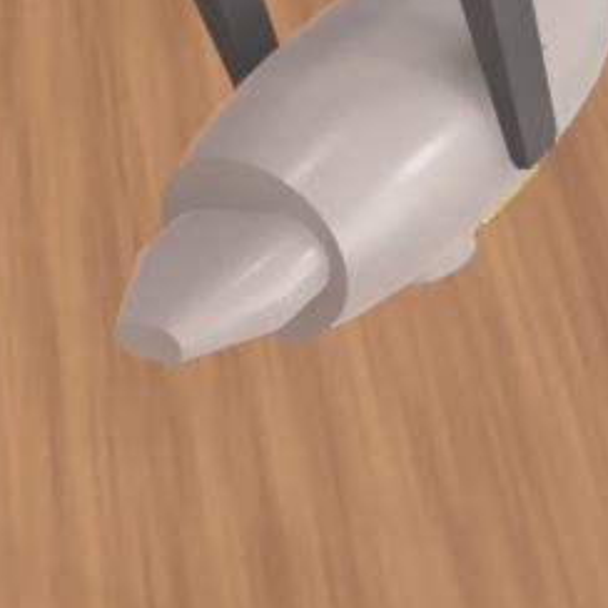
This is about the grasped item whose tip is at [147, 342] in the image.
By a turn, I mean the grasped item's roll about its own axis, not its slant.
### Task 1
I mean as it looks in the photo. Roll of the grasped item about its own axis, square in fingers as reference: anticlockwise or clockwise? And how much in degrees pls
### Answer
clockwise, 3°

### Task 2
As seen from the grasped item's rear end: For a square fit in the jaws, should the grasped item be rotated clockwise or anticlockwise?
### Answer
clockwise

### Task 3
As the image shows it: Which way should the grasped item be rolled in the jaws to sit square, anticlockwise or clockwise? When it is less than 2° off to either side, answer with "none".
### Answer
anticlockwise

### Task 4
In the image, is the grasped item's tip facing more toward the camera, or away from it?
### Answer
toward
